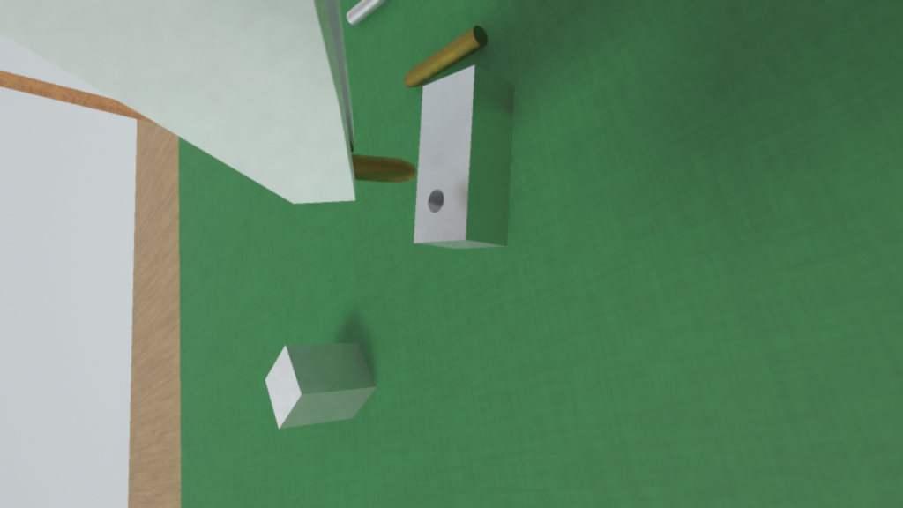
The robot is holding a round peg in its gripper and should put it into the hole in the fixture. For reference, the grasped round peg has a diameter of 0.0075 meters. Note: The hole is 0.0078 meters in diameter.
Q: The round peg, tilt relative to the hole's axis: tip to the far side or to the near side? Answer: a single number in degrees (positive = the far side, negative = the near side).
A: -19

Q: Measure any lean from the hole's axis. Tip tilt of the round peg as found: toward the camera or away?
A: As found, the tip is tilted 19° toward the camera.

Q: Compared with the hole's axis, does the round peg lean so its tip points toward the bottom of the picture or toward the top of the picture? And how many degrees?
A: Up, 9°

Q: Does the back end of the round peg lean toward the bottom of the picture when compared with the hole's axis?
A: Yes

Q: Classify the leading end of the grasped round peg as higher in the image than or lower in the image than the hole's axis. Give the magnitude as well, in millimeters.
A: Higher, 7 mm

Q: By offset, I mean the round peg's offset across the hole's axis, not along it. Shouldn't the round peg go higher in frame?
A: No
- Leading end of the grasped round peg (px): (413, 171)
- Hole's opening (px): (435, 200)
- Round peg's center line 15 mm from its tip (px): (365, 168)
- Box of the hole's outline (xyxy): [428, 189, 443, 212]
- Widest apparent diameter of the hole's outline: 24 px
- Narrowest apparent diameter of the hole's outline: 15 px
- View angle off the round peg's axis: 72°
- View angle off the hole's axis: 50°
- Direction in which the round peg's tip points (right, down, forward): [0.93, 0.01, 0.38]

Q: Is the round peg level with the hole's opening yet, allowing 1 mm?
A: No
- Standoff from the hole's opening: 11 mm
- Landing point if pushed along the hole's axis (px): (440, 178)
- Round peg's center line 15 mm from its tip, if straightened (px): (373, 161)
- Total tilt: 21°
